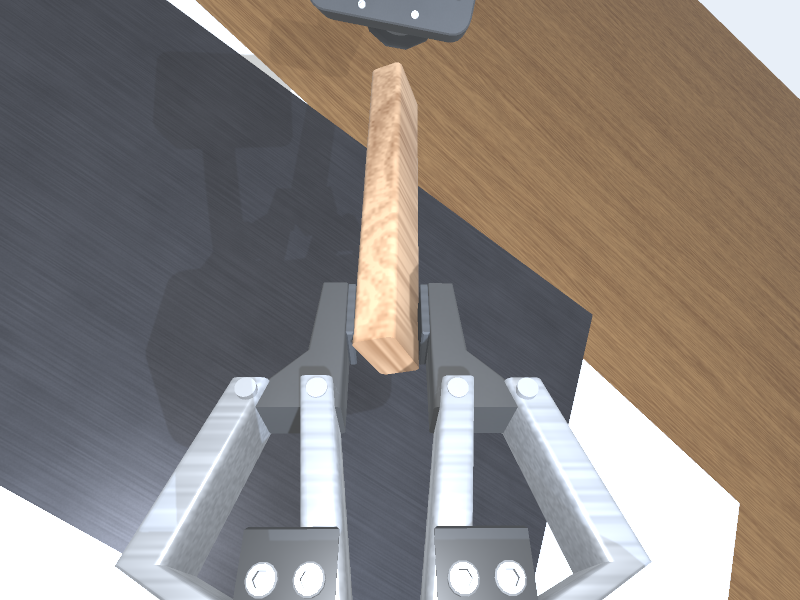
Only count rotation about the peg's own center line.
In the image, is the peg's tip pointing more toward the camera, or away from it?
away
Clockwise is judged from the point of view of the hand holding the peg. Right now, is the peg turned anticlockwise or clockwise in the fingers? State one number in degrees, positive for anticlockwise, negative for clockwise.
22
